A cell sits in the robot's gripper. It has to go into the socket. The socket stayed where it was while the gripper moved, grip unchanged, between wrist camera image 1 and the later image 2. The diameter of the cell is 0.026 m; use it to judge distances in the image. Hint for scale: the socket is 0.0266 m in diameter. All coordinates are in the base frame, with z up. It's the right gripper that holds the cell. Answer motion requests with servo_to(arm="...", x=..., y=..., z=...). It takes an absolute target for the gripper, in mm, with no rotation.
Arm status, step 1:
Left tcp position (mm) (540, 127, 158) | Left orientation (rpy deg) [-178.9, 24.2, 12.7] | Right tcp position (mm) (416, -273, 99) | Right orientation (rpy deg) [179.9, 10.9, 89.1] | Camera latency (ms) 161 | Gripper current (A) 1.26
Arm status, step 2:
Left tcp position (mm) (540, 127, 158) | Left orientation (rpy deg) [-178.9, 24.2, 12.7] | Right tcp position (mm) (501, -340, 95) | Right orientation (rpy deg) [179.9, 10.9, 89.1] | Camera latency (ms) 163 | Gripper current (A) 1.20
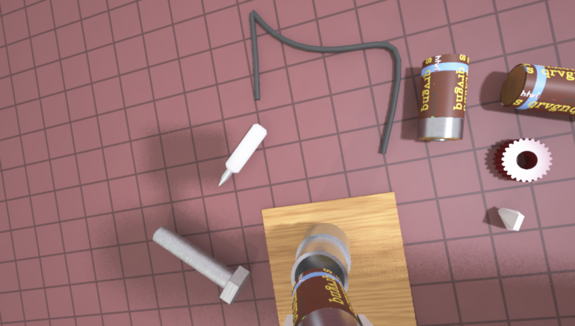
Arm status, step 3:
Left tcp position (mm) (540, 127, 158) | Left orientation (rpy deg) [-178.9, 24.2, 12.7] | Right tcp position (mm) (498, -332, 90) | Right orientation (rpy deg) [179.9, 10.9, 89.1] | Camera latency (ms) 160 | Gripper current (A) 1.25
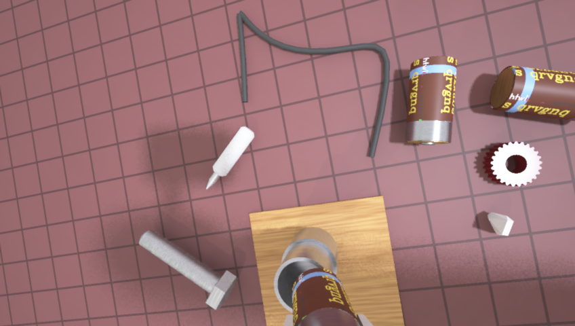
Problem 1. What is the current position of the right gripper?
(498, -332, 90)
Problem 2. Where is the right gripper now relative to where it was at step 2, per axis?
(-3, 8, -5)
